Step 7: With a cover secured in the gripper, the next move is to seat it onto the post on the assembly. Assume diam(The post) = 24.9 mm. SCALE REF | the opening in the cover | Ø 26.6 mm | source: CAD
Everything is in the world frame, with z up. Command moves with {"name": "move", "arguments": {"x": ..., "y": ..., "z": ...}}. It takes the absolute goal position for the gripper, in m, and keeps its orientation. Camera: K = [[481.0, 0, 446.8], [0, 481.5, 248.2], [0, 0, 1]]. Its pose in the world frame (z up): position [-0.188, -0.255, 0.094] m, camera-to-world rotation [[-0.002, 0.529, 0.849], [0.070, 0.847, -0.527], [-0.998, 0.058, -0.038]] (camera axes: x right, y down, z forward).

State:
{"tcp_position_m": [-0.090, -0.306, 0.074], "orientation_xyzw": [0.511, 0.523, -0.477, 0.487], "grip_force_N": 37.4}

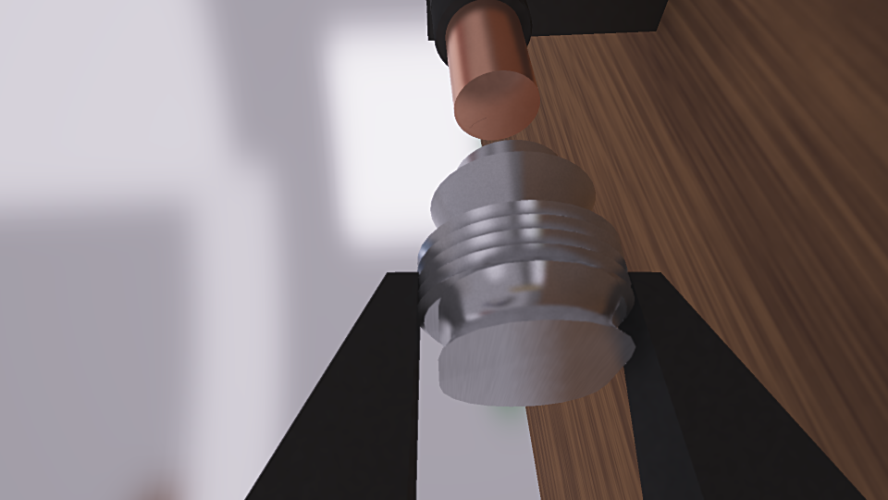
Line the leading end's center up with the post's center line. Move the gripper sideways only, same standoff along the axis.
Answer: {"name": "move", "arguments": {"x": -0.094, "y": -0.306, "z": 0.074}}

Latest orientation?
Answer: [0.511, 0.523, -0.477, 0.487]
